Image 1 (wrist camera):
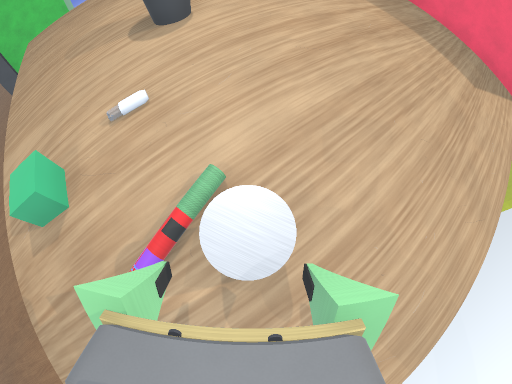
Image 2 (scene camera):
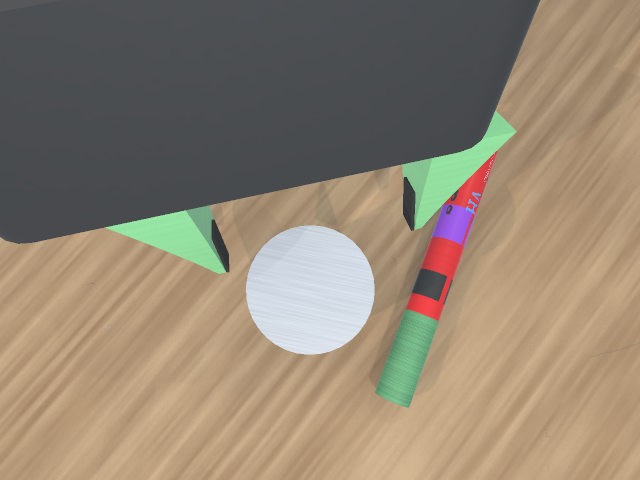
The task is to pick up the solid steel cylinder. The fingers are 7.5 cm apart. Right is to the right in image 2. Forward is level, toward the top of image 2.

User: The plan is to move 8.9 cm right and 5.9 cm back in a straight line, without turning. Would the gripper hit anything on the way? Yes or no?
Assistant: Yes
